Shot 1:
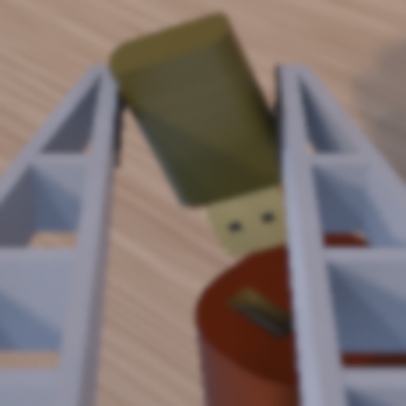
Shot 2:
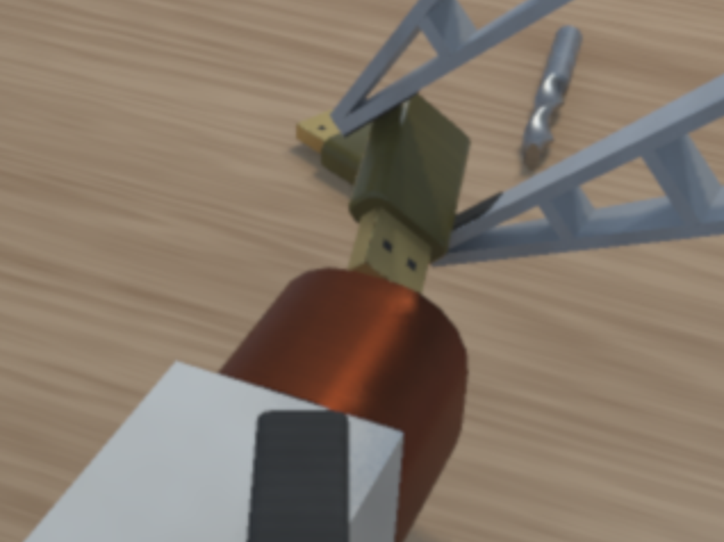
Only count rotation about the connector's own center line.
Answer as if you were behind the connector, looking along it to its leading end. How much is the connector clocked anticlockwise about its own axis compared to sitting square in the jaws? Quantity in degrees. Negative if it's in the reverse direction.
-3
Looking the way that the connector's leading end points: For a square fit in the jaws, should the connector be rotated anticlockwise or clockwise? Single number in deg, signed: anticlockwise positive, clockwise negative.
3
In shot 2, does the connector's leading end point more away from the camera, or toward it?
toward
